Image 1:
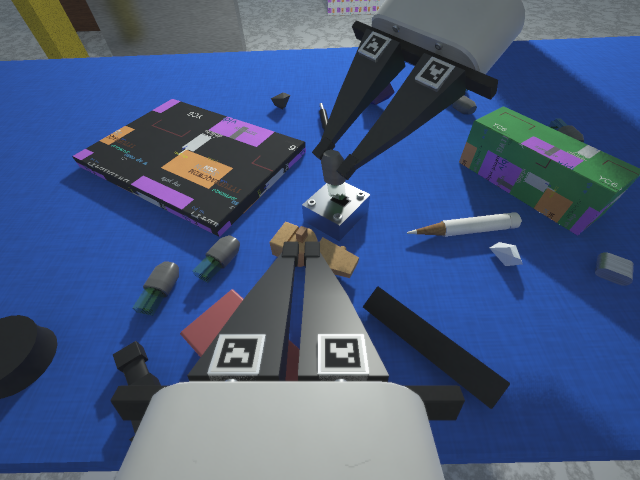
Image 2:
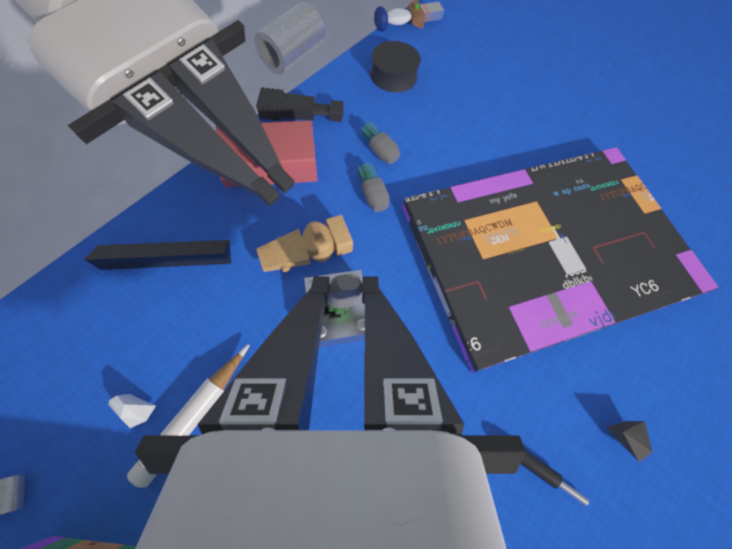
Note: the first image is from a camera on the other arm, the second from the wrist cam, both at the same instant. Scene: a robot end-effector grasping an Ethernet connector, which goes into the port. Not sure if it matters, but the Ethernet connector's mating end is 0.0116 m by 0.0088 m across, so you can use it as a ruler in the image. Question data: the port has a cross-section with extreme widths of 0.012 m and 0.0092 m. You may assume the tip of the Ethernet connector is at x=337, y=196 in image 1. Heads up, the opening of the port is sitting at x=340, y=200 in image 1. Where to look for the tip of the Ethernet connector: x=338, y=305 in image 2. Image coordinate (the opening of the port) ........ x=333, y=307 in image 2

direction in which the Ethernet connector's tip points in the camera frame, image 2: [-0.21, 0.40, 0.89]
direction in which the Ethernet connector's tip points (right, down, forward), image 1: [0.15, 0.70, 0.70]
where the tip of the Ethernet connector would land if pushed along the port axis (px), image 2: x=338, y=306

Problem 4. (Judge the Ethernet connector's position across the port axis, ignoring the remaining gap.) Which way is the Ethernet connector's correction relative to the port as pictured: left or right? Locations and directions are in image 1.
Right

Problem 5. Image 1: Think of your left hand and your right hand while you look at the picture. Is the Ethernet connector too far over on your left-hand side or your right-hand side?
It's too far over on the left-hand side.
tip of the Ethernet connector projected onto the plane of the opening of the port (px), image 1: x=337, y=198
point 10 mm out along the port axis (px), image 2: x=332, y=302
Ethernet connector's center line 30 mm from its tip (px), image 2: x=346, y=286
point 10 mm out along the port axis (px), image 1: x=340, y=190

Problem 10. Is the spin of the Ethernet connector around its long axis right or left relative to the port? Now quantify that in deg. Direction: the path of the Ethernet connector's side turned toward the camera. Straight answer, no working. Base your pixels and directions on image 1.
right, 0.1 degrees
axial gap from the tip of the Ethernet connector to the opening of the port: 2.7 mm

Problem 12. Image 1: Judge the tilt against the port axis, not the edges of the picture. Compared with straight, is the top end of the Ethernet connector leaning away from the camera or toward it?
Away

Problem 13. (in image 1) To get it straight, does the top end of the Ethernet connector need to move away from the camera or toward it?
Toward
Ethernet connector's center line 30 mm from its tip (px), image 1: x=332, y=162

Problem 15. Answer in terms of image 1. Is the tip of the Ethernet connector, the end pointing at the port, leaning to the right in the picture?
Yes

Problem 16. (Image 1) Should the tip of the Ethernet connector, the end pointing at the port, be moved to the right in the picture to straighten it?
No

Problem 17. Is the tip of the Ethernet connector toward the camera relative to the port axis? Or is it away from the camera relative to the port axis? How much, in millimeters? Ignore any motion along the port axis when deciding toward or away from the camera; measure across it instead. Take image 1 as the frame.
away, 1.7 mm
